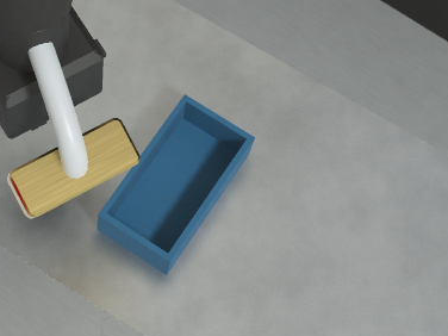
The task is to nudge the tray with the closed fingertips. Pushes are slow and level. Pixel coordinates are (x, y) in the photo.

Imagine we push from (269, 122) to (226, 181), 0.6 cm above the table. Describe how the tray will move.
It slides, and turns clockwise by about 20° (seen from above).
